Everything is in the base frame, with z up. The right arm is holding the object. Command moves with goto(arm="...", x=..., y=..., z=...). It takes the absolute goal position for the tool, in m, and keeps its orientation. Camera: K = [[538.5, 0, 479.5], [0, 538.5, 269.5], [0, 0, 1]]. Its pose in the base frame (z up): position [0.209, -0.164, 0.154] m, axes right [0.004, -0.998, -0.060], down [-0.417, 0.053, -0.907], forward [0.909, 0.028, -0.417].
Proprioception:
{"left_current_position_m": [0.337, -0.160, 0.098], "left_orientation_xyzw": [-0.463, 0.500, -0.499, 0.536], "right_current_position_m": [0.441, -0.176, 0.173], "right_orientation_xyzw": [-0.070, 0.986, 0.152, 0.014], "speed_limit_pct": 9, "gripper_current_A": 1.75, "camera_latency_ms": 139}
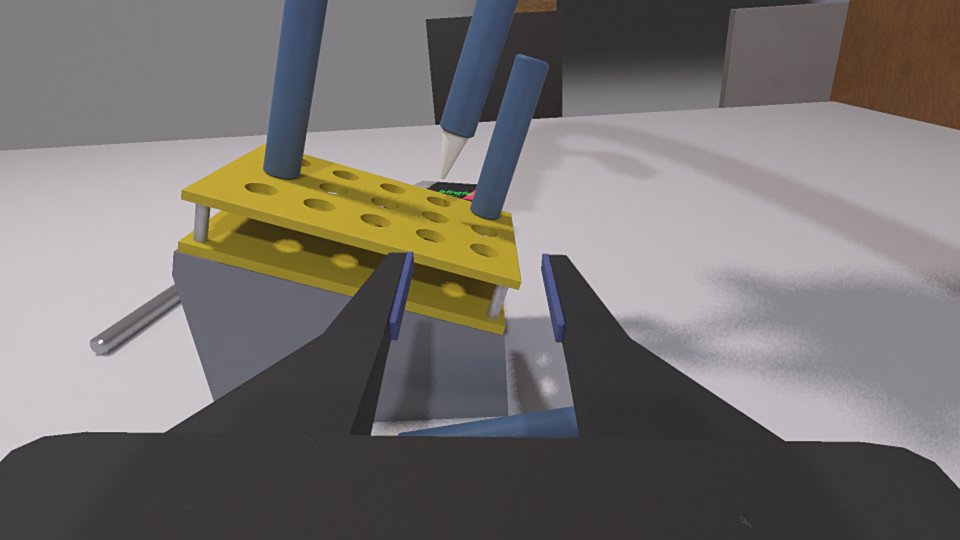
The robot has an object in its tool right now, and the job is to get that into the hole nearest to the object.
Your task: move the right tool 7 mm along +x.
goto(arm="right", x=0.448, y=-0.176, z=0.173)
